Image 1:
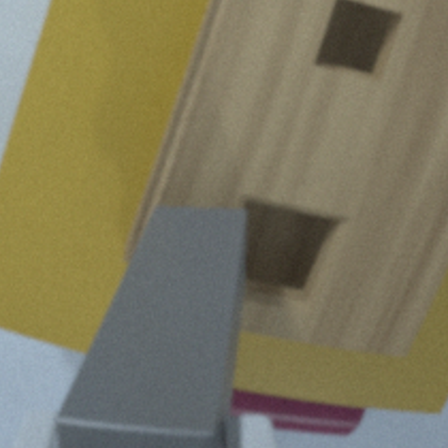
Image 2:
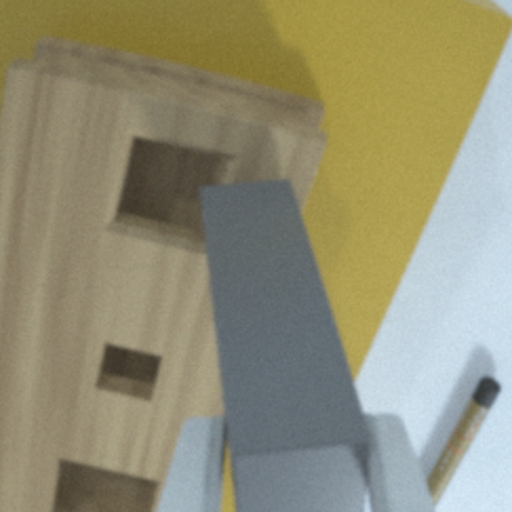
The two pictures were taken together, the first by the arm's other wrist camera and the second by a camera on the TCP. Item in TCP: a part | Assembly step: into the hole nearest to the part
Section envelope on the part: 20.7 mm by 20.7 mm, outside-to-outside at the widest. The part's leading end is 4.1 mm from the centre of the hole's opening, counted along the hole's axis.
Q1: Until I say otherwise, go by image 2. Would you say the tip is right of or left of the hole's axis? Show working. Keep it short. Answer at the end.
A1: Tip at (246, 220), hole at (168, 194)
Gap along the axis ≈ 4.1 mm
Pushed straight in, it lands at (247, 212)
Its miss has a component of 81.3 px right
Scale that way ≈ 4.14 px/mm
Offset = 81.3 / 4.14 = 19.6 mm
So: right
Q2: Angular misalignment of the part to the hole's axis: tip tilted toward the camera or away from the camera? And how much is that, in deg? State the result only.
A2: 0°
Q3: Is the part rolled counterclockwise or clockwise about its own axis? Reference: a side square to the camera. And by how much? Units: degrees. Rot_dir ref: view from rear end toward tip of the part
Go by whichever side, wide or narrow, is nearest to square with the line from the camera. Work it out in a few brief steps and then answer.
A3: Across its tip, its midline runs from (205, 224) to (288, 216)
Square to the camera, that would run from (205, 228) to (287, 212)
So it's rolled about 7° clockwise
So: clockwise, 7°
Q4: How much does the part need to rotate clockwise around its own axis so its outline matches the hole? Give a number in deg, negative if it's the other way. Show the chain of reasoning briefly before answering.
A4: Across its tip, its midline runs from (205, 224) to (288, 216)
Matched to the hole, that would run from (206, 212) to (286, 227)
So it's rolled about 18° counterclockwise
So: 18
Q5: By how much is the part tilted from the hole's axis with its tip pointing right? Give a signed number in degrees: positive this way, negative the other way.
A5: -9
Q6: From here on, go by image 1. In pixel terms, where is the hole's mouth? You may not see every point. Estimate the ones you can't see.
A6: (278, 256)
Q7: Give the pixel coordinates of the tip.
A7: (200, 247)
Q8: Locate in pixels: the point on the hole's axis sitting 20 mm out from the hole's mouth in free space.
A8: (292, 296)
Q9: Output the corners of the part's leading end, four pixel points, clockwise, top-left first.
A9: (157, 207), (244, 209), (243, 284), (158, 281)
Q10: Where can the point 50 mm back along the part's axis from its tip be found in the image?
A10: (171, 355)
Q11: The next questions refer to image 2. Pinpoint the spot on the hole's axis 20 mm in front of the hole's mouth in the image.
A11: (155, 231)
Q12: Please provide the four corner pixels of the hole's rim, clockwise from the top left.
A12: (129, 137), (229, 162), (205, 247), (111, 225)
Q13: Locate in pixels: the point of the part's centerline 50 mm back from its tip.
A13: (272, 347)
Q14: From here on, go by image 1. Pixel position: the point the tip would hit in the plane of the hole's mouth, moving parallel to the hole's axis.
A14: (199, 239)
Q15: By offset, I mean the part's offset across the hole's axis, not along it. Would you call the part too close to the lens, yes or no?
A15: Yes
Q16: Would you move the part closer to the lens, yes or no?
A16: No
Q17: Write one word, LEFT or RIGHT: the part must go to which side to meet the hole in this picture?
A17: RIGHT
